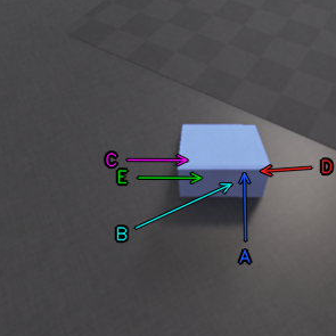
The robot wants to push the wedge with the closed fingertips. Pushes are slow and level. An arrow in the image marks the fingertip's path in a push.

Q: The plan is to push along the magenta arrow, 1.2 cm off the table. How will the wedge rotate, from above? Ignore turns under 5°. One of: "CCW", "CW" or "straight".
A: straight
